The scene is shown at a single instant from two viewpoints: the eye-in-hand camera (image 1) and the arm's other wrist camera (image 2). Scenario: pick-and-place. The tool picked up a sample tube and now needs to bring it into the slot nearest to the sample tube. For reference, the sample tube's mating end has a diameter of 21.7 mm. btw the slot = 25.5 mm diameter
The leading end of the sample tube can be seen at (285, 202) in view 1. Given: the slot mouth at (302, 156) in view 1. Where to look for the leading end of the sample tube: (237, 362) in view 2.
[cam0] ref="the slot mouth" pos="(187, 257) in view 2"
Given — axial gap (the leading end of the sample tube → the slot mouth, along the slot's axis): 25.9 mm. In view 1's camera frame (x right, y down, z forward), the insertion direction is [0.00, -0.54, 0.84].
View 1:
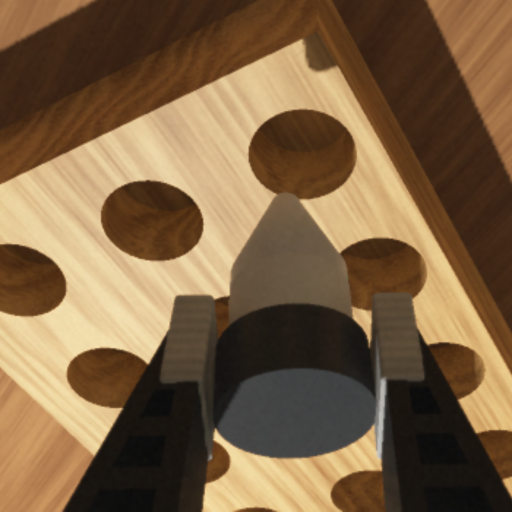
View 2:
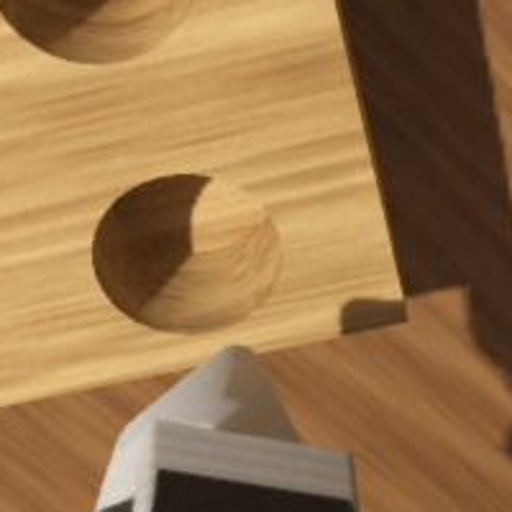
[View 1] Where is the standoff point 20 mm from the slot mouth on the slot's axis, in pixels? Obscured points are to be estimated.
(302, 207)
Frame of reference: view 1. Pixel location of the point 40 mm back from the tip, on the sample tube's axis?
(293, 371)
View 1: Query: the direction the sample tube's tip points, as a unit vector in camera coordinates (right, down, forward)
[-0.05, -0.65, 0.76]
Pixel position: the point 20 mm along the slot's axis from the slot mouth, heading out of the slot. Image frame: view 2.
(183, 346)
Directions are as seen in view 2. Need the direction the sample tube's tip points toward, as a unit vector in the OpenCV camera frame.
[0.14, -0.55, 0.82]
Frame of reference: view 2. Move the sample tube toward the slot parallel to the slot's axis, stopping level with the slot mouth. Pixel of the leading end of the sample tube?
(235, 244)
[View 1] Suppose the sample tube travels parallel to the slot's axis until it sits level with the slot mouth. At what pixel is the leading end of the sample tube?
(287, 134)
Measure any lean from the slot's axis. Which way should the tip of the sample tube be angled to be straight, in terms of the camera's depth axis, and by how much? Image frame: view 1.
Away from the camera, 7°
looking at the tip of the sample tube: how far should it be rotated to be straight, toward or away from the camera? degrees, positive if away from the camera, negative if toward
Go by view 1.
+7°
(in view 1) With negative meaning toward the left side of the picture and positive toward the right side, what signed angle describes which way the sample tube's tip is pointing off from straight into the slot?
-3°
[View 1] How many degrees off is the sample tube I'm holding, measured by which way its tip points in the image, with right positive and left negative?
-3°
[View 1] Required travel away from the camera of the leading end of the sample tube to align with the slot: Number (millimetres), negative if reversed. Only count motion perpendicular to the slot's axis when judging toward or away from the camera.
6
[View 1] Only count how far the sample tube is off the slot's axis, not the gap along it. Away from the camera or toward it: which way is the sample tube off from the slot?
toward
